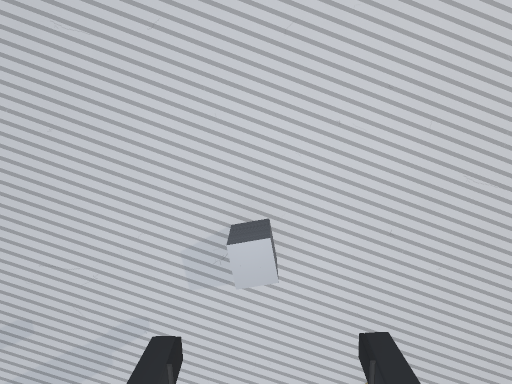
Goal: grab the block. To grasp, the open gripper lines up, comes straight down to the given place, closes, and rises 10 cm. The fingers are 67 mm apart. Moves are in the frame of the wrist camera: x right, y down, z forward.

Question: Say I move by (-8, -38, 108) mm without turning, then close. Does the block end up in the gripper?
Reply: No

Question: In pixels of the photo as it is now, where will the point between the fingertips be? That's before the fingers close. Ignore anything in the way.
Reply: (252, 224)
